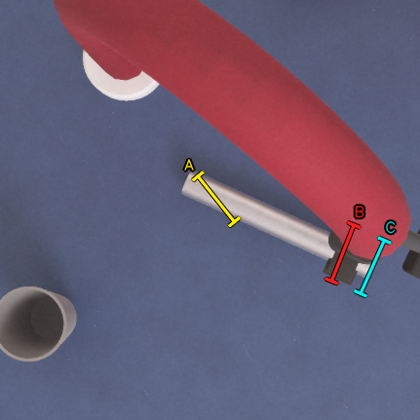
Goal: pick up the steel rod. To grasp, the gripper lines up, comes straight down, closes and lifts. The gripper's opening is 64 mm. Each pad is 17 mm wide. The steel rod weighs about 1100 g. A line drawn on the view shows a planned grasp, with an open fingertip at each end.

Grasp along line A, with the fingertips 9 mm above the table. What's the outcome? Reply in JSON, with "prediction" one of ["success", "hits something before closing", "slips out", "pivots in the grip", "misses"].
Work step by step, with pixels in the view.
Open fingertips: [197, 176] and [234, 221]
Way in: a finger hits the steel rod at [190, 179].
Answer: {"prediction": "hits something before closing"}
